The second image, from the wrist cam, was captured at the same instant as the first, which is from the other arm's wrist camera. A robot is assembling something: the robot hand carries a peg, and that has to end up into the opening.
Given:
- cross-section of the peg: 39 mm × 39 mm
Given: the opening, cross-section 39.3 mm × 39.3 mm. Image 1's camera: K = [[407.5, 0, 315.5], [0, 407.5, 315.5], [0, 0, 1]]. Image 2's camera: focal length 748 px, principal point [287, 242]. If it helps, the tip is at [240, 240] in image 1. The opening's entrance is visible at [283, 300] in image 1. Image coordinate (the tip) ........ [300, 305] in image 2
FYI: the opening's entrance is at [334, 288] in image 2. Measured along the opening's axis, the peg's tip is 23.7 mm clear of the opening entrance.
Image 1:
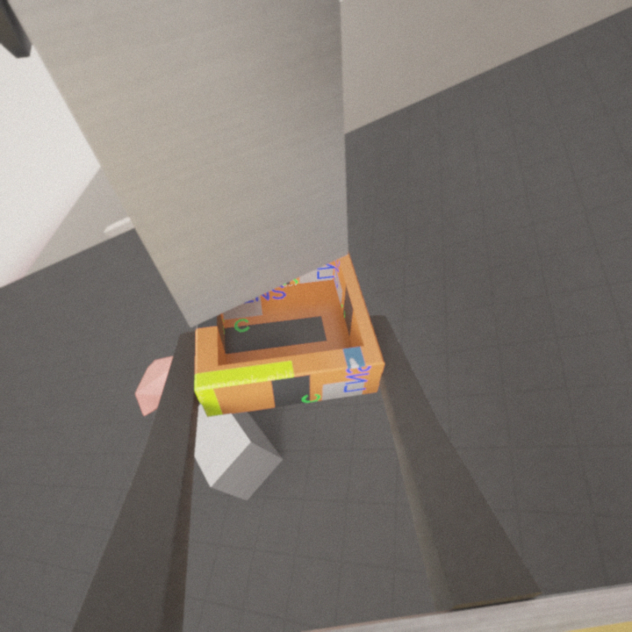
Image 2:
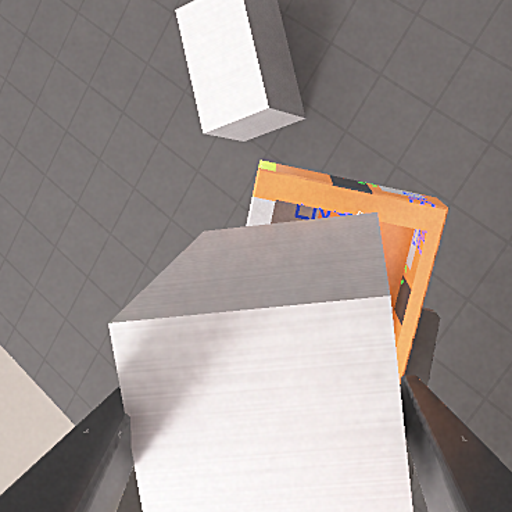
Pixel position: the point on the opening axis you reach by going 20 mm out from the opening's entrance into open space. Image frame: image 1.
[279, 249]
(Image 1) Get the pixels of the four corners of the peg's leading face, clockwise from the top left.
[144, 227], [276, 175], [348, 254], [190, 327]
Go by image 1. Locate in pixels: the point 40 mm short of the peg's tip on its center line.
[186, 64]
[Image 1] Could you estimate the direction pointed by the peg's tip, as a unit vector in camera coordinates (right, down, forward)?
[0.08, 0.61, 0.79]
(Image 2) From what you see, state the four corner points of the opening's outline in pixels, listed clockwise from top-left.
[275, 199], [426, 231], [389, 372], [244, 343]
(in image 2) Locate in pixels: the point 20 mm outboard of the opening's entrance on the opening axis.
[339, 313]
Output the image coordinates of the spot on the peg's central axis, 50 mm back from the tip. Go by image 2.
[277, 395]
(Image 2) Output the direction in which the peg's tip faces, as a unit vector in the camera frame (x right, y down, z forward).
[0.09, -0.21, 0.97]
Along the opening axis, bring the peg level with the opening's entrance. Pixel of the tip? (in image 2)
[298, 277]
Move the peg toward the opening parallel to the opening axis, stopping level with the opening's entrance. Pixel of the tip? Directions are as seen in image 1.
[250, 302]
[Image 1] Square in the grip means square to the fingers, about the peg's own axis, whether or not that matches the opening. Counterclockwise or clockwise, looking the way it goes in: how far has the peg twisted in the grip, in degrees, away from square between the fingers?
counterclockwise, 9 degrees
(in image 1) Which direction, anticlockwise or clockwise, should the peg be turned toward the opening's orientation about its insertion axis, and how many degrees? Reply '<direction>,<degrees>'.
clockwise,20
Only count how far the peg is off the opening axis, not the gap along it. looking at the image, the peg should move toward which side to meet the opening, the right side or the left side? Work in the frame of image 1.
the right side
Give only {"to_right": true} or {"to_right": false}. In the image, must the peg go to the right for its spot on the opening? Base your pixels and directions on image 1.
{"to_right": true}
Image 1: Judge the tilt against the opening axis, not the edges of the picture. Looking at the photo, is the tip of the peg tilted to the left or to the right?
To the right.
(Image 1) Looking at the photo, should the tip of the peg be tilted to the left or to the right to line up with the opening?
To the left.
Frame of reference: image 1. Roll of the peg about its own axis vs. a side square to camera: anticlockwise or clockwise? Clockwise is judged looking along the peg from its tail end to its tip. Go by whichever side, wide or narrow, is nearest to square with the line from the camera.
Anticlockwise
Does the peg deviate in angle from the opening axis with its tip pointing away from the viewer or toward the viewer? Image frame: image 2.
Away
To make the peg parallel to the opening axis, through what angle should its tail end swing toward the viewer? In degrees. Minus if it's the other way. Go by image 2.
-2
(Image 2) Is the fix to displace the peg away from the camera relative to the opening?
Yes
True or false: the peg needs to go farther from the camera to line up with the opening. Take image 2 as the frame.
True
